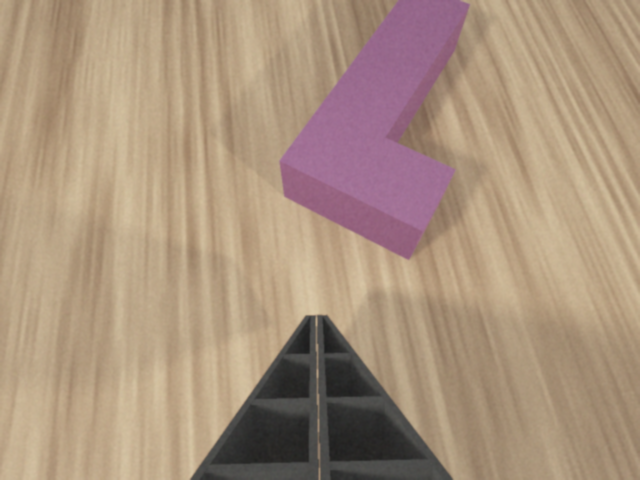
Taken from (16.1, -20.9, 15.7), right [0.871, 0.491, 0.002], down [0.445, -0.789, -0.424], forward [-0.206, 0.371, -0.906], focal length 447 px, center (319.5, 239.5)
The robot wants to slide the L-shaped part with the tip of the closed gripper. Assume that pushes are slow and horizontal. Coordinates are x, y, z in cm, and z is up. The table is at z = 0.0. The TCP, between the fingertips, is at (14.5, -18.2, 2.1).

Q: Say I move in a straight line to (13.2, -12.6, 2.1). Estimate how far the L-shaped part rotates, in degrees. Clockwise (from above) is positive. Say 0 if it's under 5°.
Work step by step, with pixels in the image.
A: The push goes from (316, 338) to (361, 183).
In the image, it goes mostly up.
The center of mass is at (383, 116). Projected to the push's height, it's at (386, 102).
The push's line passes through the center of mass.
Pushing up, through the center of mass, slides it with almost no turn.
Answer: 0

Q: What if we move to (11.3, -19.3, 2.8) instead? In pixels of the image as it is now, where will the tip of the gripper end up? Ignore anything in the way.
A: (203, 309)
